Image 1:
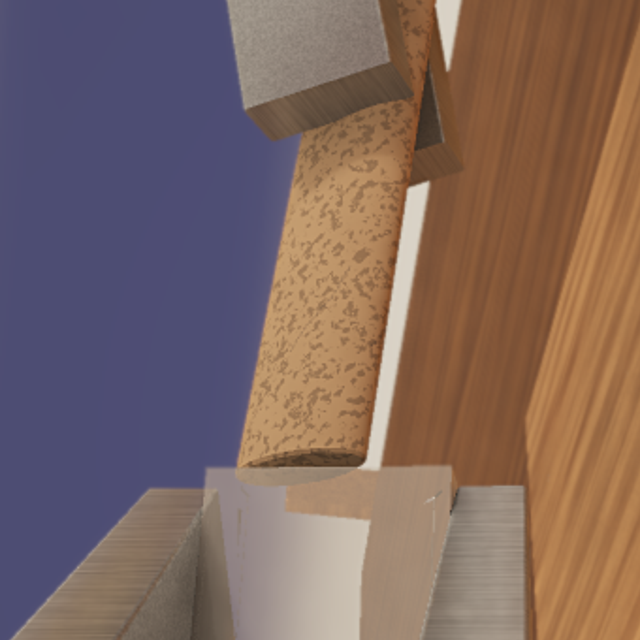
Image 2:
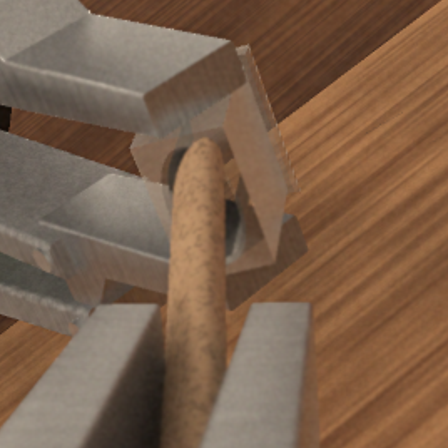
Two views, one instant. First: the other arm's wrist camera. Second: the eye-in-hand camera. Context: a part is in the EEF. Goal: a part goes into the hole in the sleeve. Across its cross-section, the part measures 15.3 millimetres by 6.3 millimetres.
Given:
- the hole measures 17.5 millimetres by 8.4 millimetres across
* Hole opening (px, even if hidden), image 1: (342, 489)
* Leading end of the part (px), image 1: (299, 469)
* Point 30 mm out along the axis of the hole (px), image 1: (359, 208)
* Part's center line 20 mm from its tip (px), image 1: (330, 292)
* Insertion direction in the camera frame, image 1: [0.01, 0.94, -0.34]
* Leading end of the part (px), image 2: (198, 186)
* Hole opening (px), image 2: (204, 207)
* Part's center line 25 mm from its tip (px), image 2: (196, 295)
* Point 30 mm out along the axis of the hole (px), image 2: (169, 334)
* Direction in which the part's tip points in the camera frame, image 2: [-0.15, -0.54, 0.83]
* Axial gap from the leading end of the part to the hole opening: 2.4 mm
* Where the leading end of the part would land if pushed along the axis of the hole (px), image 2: (201, 178)
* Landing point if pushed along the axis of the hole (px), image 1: (297, 493)
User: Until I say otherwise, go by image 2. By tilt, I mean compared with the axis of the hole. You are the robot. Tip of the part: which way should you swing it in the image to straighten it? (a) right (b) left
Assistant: a
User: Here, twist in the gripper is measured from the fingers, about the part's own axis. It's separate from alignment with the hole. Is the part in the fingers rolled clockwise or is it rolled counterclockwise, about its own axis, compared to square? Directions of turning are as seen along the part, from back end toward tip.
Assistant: Clockwise
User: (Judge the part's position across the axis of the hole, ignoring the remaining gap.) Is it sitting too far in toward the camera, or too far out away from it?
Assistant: Too far in toward the camera
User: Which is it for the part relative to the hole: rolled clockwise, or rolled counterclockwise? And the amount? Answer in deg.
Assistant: 29° clockwise
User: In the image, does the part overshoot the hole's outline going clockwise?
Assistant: Yes.
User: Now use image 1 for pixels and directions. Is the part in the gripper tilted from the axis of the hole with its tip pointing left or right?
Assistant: Left
